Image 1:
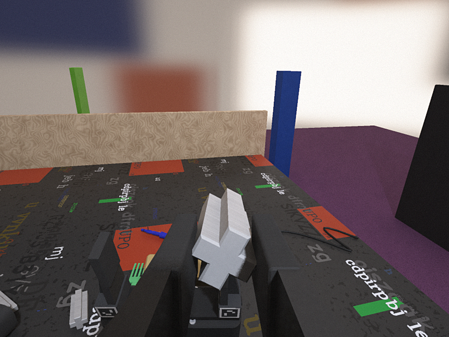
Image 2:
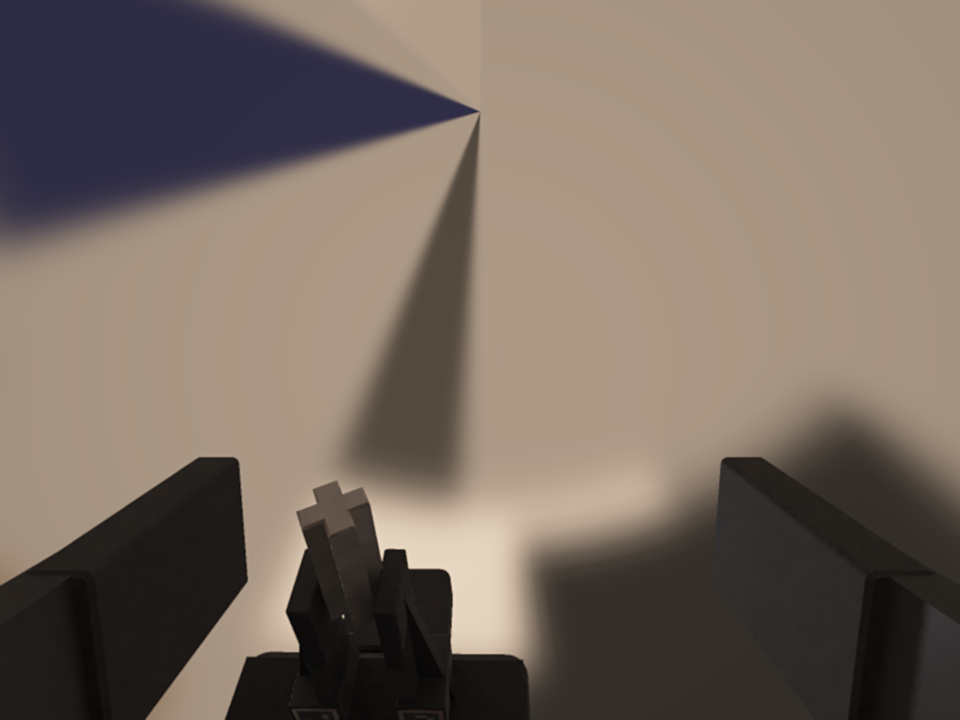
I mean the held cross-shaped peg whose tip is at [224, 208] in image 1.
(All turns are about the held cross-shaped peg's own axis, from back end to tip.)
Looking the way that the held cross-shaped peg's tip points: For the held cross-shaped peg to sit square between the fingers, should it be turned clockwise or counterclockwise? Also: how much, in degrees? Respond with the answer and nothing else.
28.0° counterclockwise

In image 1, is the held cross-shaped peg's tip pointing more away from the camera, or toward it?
Away

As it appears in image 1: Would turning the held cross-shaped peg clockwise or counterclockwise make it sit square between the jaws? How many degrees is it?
28.0° counterclockwise

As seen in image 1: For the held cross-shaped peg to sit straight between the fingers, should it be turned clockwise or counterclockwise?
Counterclockwise
